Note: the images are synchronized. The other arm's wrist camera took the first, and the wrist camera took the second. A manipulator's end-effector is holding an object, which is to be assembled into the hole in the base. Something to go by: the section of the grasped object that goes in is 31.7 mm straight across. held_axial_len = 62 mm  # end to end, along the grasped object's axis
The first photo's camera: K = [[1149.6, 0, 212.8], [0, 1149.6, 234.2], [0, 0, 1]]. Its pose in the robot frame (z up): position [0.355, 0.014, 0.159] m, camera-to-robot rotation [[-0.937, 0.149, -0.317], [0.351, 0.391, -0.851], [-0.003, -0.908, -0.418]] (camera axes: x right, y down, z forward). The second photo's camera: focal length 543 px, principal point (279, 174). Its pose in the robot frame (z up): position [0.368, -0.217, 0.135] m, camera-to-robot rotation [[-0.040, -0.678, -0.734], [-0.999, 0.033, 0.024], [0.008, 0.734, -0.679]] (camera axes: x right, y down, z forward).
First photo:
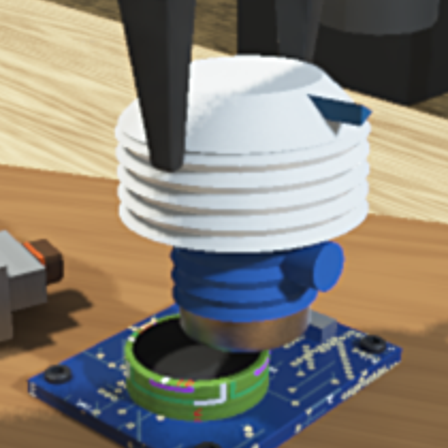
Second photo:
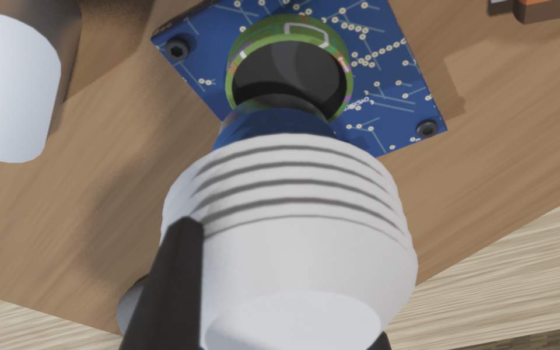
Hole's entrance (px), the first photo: (197, 346)
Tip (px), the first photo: (245, 323)
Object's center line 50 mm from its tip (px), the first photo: (242, 125)
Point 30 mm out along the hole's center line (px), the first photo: (195, 236)
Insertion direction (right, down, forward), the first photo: [0.00, 0.91, 0.42]
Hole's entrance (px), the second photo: (289, 89)
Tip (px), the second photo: (273, 135)
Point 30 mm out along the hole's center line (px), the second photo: (291, 167)
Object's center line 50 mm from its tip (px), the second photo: (288, 288)
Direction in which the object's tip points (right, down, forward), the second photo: [-0.07, -0.73, 0.68]
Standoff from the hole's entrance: 6.8 mm
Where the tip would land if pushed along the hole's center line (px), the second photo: (273, 119)
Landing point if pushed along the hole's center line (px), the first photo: (244, 347)

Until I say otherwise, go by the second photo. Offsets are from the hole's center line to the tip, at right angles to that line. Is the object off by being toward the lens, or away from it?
Away from the lens, 10.8 mm.

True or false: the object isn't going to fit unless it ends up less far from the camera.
True

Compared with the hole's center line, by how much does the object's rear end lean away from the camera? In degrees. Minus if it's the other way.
0.0

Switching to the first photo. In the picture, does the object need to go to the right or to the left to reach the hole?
It needs to go to the left.

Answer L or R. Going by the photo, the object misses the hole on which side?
R
